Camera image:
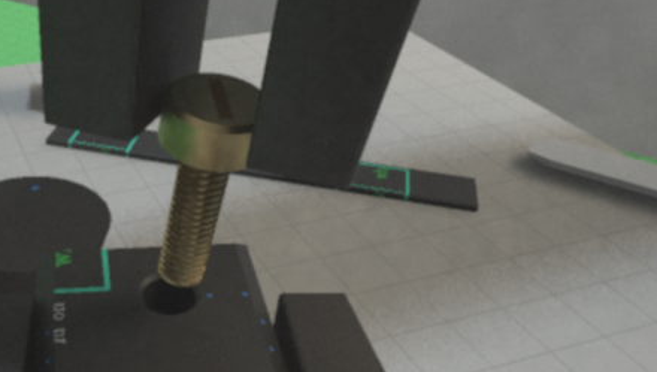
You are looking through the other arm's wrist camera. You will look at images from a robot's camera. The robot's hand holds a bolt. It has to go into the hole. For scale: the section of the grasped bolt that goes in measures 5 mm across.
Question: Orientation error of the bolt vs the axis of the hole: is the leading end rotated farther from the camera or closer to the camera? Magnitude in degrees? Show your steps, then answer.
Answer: If it were straight, the bolt would be seen about 49° from end-on
It's seen about 47° from end-on
Its rear end leans 49 - 47 = 2° closer to the camera, so its leading end points farther from the camera
=> 2 deg farther
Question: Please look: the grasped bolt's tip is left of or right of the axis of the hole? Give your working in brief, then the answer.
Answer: Leading end at [180, 271], hole at [169, 292]
Gap along the axis ≈ 5.2 mm
Pushed straight in, it lands at [177, 306]
Its miss has a component of 9.5 px right
Scale that way ≈ 8.89 px/mm
Offset = 9.5 / 8.89 = 1.1 mm
=> Right
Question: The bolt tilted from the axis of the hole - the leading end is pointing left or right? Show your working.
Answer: Leading end at [180, 271]
20 mm back along its center line: [219, 101]
If it were straight, that would be at [196, 96]
The difference has a component of 23.2 px right
At about 11.82 px/mm, that's 23.2 / 11.82 = 2.0 mm
Its rear end leans asin(2.0 / 20) = 6° that way, so its leading end points left
=> Left
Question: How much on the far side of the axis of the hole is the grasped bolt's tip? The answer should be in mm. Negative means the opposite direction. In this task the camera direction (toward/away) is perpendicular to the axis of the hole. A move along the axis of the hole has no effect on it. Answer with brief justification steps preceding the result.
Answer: Leading end at [180, 271], hole at [169, 292]
Gap along the axis ≈ 5.2 mm
Pushed straight in, it lands at [177, 306]
Its miss has a component of 13.1 px closer to the camera
Scale that way ≈ 6.13 px/mm
Offset = 13.1 / 6.13 = 2.1 mm
=> -2.1
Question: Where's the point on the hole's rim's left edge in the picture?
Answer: [142, 290]
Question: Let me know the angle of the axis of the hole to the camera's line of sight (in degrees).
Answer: 47
